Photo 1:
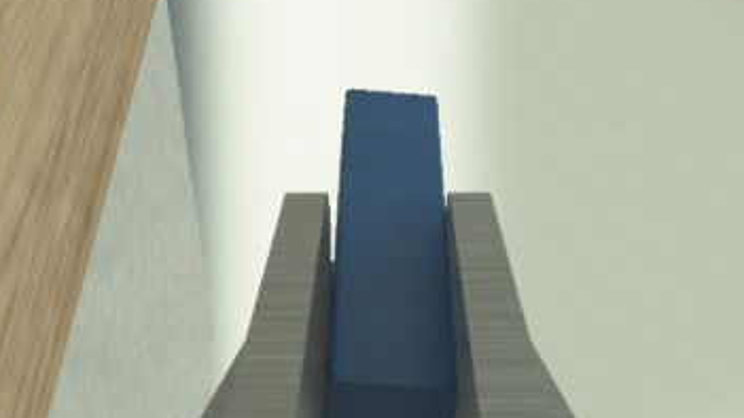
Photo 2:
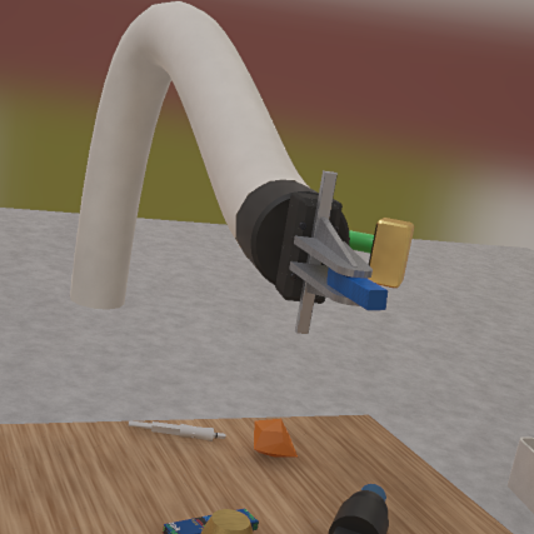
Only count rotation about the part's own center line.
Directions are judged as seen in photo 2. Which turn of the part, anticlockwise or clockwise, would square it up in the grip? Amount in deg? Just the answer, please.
5.3° clockwise

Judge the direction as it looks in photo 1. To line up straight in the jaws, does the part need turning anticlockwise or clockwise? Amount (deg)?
5.3° anticlockwise

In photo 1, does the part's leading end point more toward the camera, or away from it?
Away

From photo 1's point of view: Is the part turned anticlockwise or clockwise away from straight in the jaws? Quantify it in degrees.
5.3° clockwise
